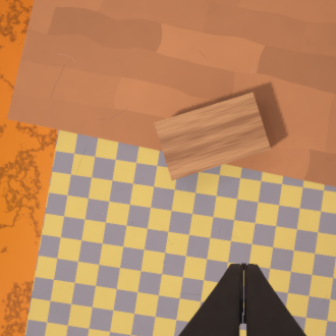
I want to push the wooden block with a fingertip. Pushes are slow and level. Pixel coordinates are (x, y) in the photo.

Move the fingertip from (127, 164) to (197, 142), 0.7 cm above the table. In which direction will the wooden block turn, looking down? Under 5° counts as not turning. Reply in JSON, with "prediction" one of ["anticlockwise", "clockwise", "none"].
{"prediction": "none"}
